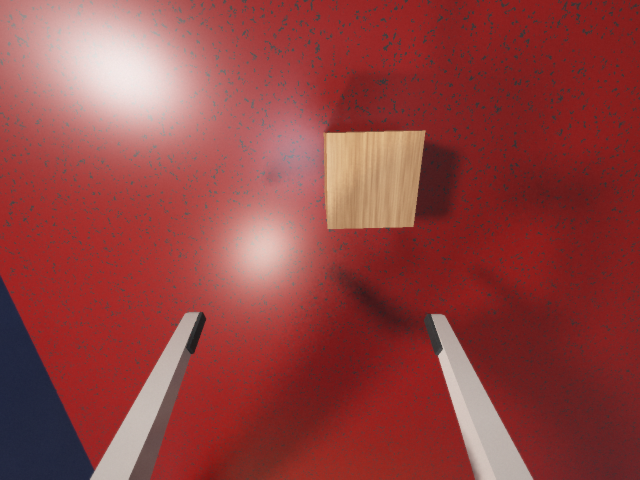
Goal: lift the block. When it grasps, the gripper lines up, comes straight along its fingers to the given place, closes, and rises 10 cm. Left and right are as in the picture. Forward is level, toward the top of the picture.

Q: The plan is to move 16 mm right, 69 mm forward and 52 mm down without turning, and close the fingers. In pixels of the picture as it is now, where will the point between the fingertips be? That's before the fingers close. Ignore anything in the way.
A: [343, 157]

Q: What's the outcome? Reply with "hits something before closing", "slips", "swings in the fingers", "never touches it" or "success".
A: success
